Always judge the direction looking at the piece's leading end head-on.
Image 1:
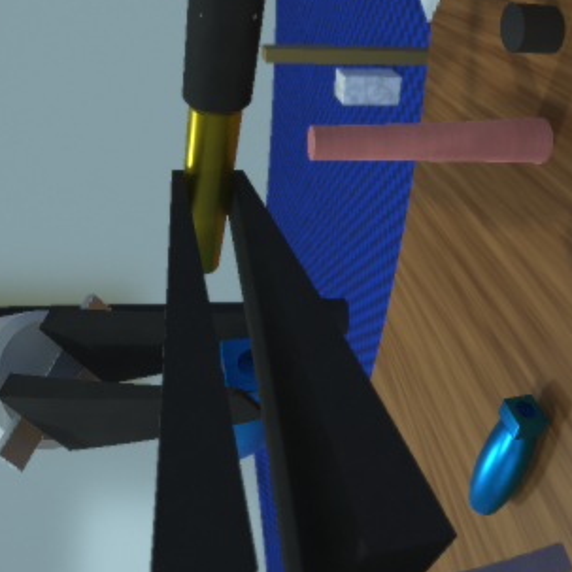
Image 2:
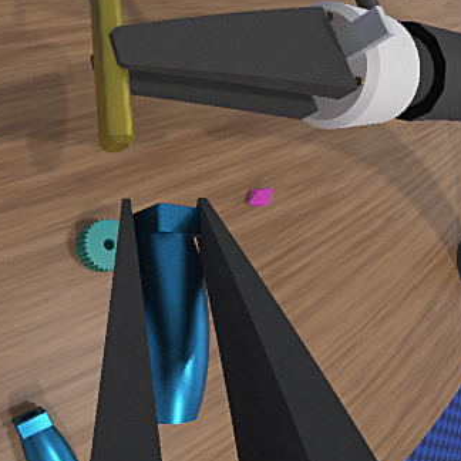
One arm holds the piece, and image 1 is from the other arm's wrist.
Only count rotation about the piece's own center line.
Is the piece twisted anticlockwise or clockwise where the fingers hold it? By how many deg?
anticlockwise, 27°
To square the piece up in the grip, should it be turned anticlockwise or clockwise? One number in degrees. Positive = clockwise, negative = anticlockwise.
27
